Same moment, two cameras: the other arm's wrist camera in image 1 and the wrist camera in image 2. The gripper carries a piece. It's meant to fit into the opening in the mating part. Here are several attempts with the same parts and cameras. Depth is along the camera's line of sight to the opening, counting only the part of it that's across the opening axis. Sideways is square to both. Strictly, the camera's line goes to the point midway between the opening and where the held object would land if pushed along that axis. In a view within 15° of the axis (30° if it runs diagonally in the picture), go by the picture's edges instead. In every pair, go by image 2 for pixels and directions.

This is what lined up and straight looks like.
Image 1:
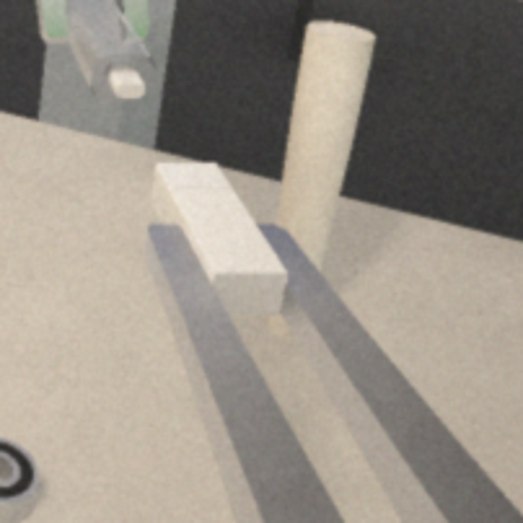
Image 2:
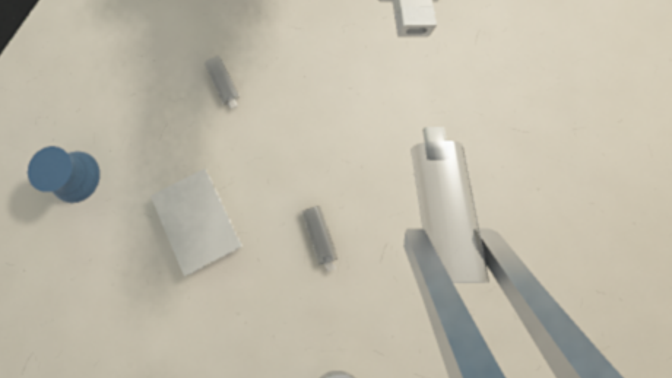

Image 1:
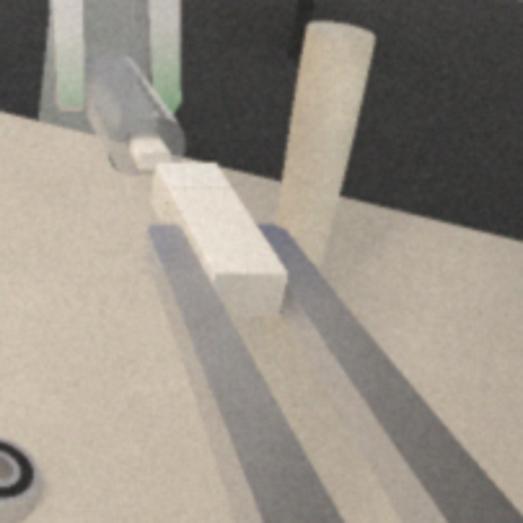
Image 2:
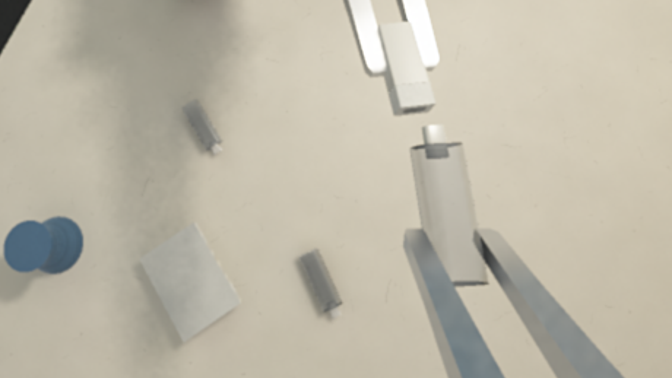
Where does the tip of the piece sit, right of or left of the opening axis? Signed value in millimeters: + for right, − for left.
3
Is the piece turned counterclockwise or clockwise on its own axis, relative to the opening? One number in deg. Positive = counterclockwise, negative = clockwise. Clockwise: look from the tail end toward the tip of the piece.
-4
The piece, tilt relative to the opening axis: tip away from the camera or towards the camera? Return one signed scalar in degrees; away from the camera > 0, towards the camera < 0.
-6
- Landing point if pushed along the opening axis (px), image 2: [427, 107]
